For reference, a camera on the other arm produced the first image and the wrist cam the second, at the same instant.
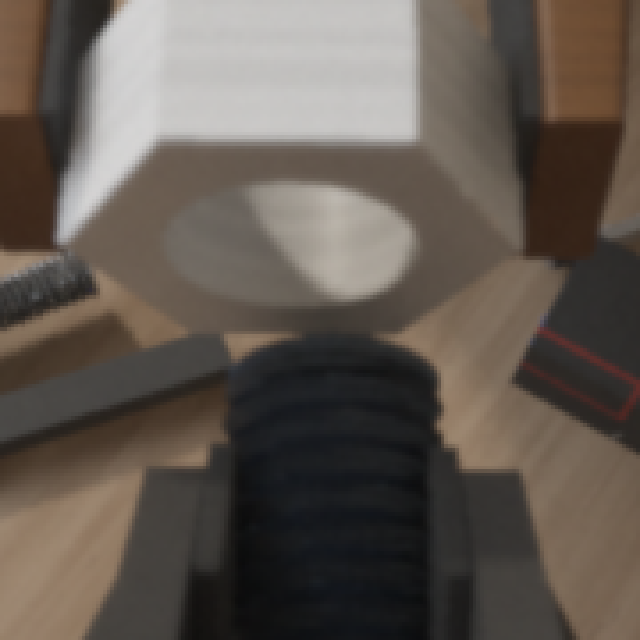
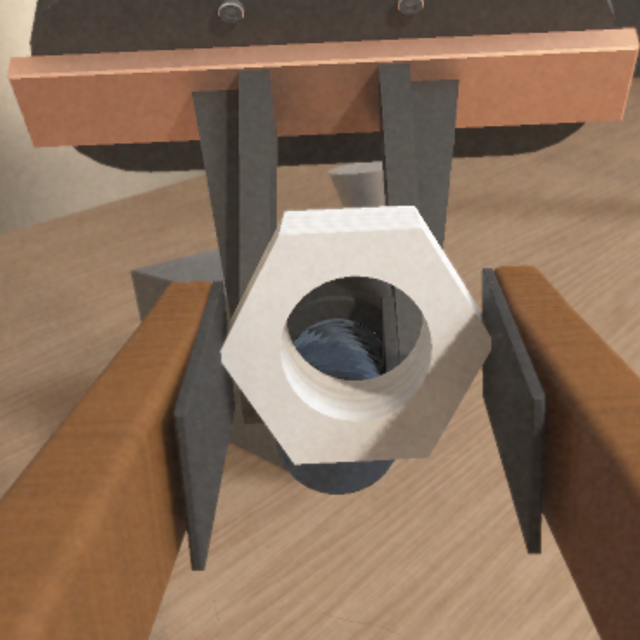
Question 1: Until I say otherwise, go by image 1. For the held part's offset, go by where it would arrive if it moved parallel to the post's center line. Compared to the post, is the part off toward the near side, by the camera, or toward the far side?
Toward the near side, 20 mm.

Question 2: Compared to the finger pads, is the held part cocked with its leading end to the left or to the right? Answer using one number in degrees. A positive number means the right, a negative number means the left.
0.0

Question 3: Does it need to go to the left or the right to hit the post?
right

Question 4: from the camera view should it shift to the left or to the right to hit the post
to the right
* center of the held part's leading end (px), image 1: (290, 249)
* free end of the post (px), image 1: (333, 376)
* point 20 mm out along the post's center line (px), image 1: (336, 185)
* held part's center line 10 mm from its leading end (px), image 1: (293, 142)
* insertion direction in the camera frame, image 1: [-0.01, 0.89, -0.46]
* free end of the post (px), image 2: (337, 439)
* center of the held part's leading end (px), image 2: (354, 315)
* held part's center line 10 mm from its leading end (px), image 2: (355, 335)
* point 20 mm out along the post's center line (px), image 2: (337, 493)
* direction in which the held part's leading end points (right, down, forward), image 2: [-0.02, -0.31, 0.95]
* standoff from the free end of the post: 2 mm
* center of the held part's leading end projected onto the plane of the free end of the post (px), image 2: (354, 312)
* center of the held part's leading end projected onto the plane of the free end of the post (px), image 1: (289, 271)

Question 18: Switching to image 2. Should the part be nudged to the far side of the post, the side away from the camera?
Yes

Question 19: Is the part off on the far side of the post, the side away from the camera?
No
